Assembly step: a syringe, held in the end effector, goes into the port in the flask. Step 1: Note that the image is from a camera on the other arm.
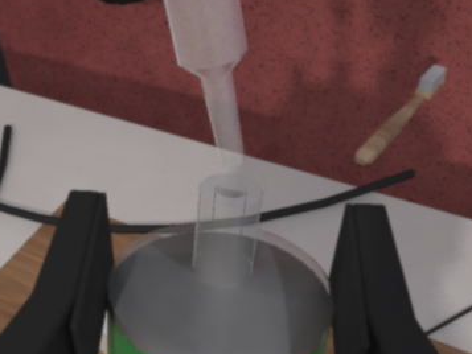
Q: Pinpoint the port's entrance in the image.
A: (231, 189)
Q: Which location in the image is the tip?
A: (232, 161)
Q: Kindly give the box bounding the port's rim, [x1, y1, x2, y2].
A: [215, 181, 246, 198]
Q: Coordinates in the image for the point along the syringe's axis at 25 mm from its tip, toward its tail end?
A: (206, 27)
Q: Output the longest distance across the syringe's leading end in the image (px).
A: 24 px
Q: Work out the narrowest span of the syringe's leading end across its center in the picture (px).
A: 11 px
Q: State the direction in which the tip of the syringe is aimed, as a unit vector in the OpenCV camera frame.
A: [0.23, 0.82, 0.52]
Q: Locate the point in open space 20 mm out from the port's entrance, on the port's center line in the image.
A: (242, 89)
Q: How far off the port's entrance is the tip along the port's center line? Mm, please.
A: 5.9 mm
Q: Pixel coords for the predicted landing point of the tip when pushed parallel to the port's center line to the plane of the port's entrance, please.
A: (229, 189)
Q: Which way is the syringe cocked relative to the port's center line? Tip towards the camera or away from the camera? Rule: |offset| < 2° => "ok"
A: ok
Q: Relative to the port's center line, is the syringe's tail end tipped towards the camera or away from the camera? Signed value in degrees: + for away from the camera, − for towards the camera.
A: 1
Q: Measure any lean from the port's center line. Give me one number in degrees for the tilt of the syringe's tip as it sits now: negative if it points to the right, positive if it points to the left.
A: -15°
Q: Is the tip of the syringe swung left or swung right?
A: It's swung right.
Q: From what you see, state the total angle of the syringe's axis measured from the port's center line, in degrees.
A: 15°
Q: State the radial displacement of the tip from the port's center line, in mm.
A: 0.2 mm
